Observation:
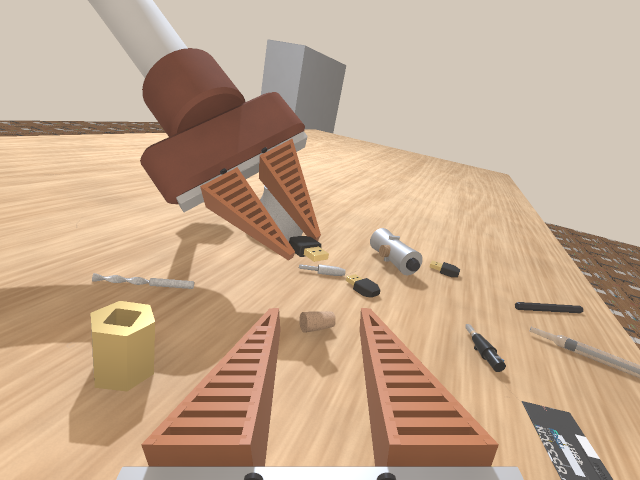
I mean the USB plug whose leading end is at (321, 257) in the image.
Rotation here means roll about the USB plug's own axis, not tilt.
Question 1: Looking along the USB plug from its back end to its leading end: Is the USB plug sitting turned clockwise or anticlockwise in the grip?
anticlockwise

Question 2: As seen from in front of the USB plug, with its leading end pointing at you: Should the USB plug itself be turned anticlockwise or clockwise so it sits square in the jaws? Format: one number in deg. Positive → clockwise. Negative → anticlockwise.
-28.2

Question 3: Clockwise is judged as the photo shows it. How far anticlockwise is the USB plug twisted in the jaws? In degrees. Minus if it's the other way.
-28.2

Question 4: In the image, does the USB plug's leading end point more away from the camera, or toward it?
toward
